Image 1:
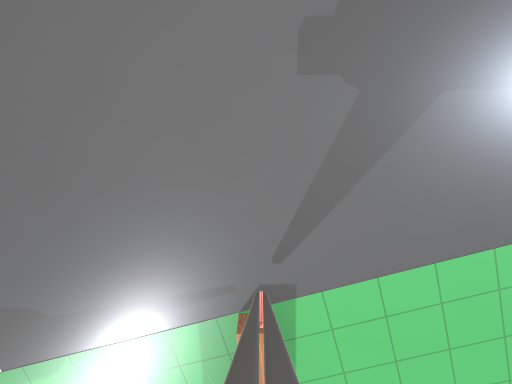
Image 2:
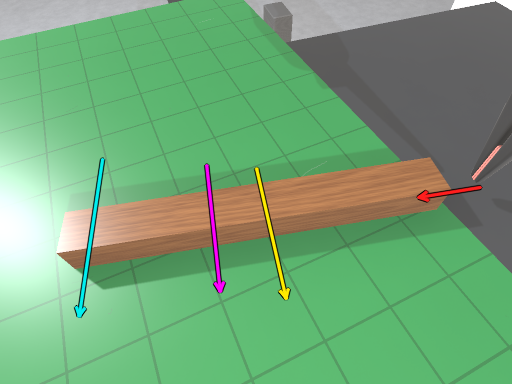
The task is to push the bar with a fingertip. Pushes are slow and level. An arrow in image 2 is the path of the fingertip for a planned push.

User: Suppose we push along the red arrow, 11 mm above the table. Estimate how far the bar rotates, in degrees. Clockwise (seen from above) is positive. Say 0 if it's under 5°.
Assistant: 0
